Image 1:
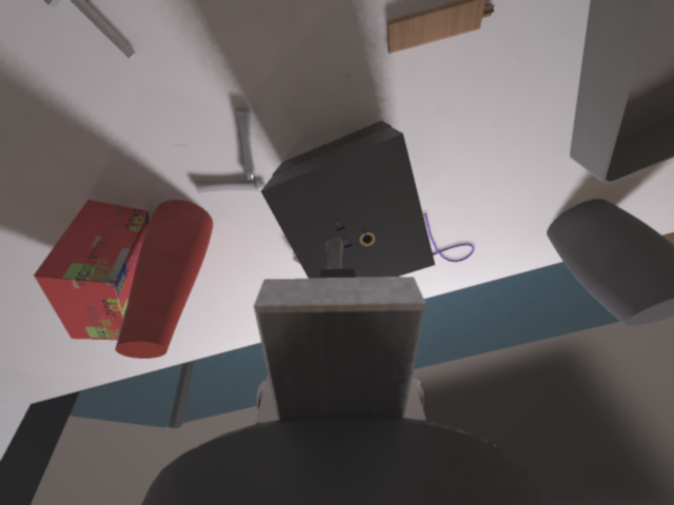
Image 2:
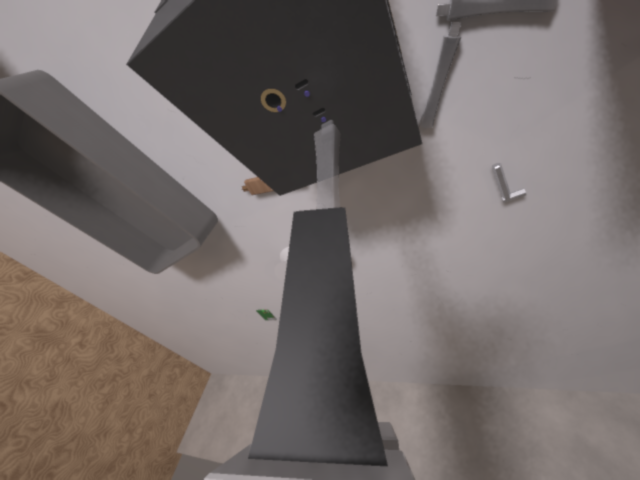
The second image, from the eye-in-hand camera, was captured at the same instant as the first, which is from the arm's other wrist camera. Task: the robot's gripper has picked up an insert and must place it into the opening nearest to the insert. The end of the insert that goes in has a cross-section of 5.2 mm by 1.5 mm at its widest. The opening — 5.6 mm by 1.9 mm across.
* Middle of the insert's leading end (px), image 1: (334, 237)
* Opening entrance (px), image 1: (340, 228)
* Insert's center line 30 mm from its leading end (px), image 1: (335, 266)
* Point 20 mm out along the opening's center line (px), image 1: (341, 243)
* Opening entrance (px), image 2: (319, 112)
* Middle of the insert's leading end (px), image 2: (327, 123)
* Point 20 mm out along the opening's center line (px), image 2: (318, 147)
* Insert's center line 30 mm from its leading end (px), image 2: (327, 183)
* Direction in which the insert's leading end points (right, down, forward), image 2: [0.01, -0.88, 0.47]
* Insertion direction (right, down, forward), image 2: [0.00, -0.89, 0.45]
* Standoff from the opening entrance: 0.94 cm
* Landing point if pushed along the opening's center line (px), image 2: (327, 107)
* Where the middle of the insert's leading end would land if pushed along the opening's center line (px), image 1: (334, 231)

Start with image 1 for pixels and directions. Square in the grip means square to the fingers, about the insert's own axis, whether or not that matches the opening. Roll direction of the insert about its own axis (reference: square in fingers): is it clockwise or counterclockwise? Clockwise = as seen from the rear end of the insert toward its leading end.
Counterclockwise

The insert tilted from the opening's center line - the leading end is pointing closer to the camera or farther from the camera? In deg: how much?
Closer, 1 degree

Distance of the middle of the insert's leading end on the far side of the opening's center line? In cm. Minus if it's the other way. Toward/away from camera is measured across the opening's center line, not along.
0.15

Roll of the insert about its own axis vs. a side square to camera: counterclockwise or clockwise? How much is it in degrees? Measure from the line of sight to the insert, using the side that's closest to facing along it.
Can't tell exactly from this view: somewhere between 1 degree counterclockwise and 34 degrees counterclockwise. I'd look again from closer, or from another side.

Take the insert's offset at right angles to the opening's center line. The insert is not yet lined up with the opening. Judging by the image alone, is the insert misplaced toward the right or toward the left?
Toward the left

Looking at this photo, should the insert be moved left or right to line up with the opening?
It should be moved right.
